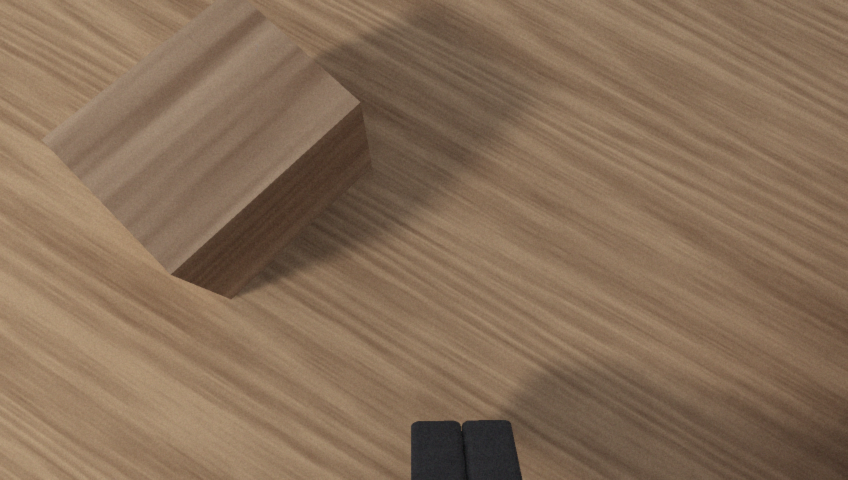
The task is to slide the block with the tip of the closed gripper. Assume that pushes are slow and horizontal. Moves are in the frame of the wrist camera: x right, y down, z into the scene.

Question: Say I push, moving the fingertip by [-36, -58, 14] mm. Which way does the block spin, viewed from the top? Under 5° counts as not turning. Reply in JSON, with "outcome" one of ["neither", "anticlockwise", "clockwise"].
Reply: {"outcome": "anticlockwise"}
